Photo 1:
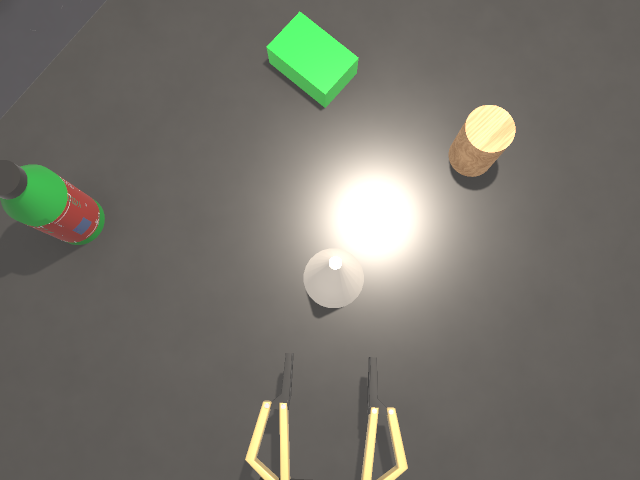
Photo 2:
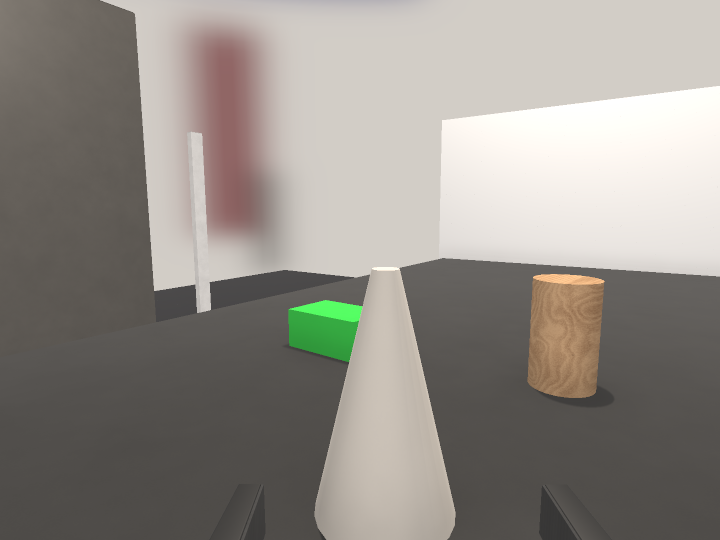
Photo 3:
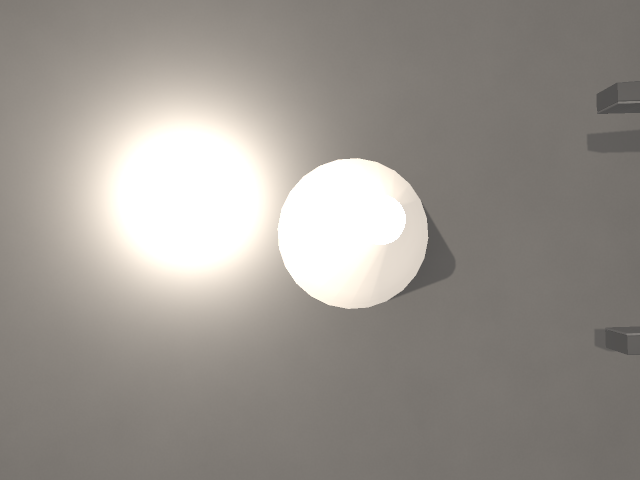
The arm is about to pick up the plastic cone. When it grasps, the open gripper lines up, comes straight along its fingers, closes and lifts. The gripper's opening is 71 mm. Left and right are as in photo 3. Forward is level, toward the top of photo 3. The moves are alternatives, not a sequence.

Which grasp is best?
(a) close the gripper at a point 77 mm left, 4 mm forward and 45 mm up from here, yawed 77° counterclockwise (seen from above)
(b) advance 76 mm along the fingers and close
(b)
